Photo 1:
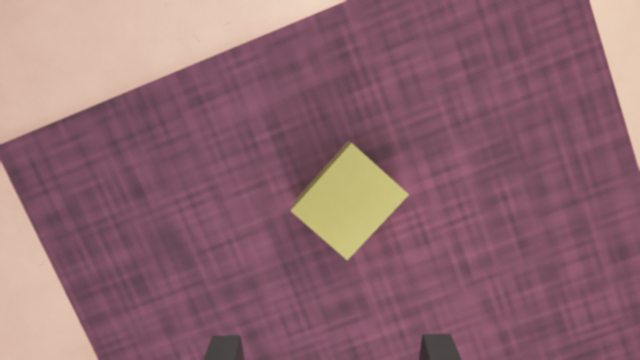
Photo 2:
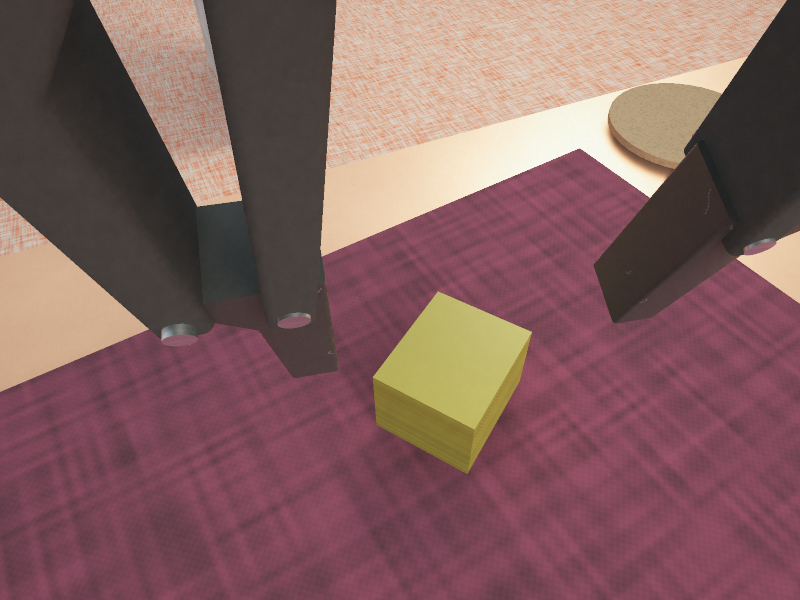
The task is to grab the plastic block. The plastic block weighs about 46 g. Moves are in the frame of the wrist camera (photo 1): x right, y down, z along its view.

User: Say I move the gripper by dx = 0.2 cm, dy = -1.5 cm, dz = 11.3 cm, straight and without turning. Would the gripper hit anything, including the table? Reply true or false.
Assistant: true

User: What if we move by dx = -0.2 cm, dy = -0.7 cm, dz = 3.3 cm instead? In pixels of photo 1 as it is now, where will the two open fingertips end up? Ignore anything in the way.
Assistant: (253, 299) and (394, 298)

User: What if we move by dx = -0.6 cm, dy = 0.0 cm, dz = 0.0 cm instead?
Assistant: (225, 350) and (402, 349)

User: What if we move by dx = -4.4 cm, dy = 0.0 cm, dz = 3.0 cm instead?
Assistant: (149, 319) and (292, 318)

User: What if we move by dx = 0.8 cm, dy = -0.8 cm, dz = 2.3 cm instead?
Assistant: (275, 305) and (426, 304)

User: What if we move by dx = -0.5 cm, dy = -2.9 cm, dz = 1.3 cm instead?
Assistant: (235, 257) and (396, 255)

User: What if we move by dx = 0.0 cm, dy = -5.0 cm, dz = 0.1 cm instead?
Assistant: (243, 200) and (419, 198)
